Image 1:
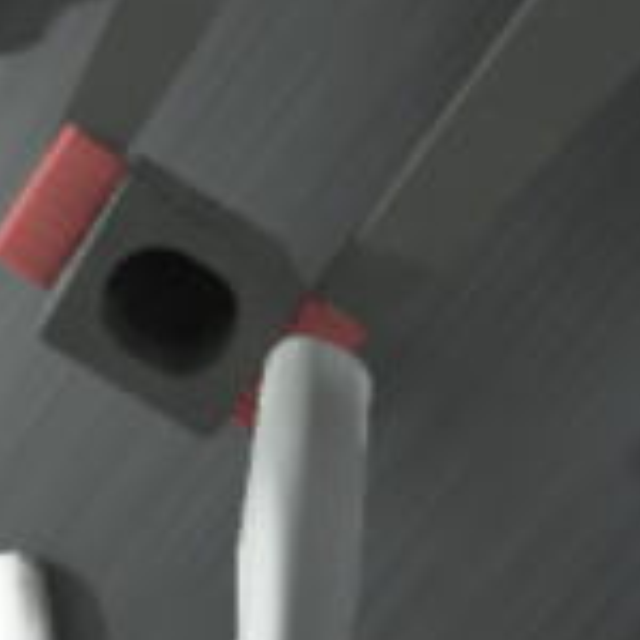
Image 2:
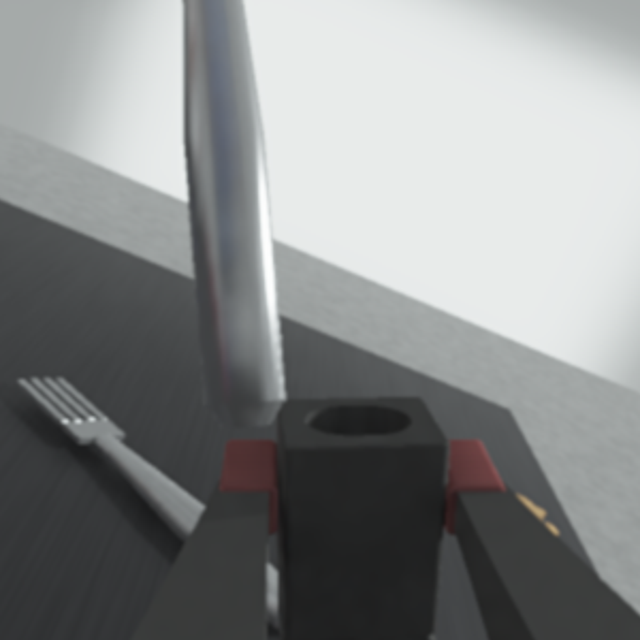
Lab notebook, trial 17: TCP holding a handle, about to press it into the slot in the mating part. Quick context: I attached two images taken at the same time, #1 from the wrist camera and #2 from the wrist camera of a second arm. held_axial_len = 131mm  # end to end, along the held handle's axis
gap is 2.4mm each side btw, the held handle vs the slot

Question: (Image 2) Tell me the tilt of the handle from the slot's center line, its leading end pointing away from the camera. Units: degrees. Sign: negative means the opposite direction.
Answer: -17
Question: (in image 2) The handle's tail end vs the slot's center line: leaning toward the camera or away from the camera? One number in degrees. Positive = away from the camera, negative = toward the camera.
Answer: 17
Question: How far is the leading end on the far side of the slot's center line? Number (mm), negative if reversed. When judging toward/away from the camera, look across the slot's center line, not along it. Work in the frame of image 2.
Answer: -6.1
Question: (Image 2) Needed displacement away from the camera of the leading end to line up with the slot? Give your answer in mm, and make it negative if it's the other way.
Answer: 6.1
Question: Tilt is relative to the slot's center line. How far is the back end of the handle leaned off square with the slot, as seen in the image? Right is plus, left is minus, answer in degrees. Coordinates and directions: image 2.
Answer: -5°
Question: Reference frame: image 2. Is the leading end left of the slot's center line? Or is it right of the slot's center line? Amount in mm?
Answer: Left, 18.8 mm
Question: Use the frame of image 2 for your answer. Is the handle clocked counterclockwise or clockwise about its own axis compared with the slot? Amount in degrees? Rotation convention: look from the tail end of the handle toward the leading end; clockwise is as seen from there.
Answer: Counterclockwise, 3 degrees
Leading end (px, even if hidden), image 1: (318, 363)
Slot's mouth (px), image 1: (170, 312)
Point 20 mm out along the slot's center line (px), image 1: (170, 340)
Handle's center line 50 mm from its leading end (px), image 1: (297, 584)
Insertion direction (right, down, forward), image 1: [0.02, -0.35, 0.94]
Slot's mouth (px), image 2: (358, 419)
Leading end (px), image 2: (246, 425)
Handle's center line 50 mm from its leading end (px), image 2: (222, 116)
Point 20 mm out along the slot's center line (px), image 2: (362, 304)
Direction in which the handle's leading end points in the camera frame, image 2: [0.08, 0.99, 0.07]
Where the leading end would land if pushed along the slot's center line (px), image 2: (246, 432)
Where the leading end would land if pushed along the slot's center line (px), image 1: (317, 361)
